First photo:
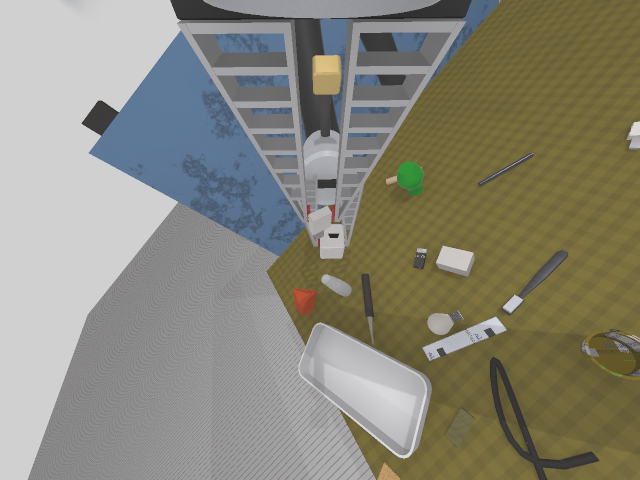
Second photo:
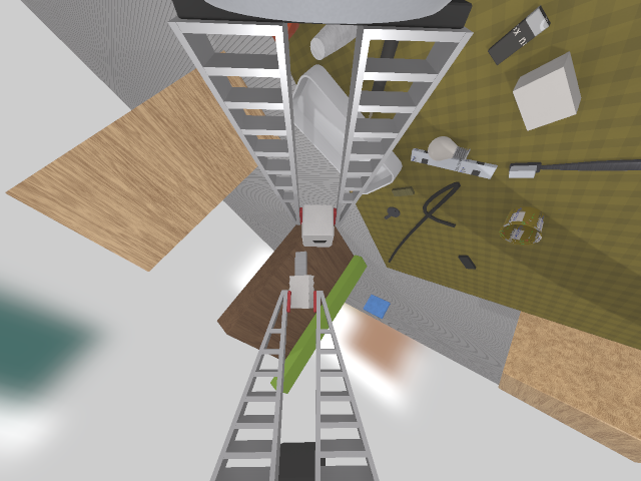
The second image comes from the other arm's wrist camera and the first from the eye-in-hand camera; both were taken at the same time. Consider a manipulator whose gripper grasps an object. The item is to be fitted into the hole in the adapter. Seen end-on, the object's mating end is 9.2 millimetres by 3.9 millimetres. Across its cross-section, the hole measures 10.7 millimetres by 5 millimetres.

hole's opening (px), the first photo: (333, 235)
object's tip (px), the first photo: (319, 236)
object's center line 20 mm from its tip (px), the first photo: (319, 226)
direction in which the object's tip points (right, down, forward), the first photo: [-0.02, 0.40, 0.92]
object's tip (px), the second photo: (301, 252)
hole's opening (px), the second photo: (319, 241)
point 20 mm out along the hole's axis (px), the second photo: (319, 268)
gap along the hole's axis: 6.8 mm
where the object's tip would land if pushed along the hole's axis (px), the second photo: (302, 243)
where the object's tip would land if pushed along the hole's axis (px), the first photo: (319, 240)

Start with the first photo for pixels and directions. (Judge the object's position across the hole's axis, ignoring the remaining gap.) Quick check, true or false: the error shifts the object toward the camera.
True

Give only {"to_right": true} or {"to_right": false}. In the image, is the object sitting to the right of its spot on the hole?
{"to_right": false}

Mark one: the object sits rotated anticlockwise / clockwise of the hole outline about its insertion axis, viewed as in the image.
anticlockwise

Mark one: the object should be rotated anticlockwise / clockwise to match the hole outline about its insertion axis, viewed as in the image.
clockwise

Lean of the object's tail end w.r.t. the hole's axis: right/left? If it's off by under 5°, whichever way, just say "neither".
neither

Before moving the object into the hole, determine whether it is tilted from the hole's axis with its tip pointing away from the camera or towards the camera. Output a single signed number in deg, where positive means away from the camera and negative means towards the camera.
6

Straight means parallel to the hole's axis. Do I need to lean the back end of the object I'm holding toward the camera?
No.

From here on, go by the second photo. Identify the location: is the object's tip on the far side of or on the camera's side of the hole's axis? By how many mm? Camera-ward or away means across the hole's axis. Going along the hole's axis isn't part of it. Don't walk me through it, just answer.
4.8 mm to the far side

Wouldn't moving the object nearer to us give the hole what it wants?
Yes
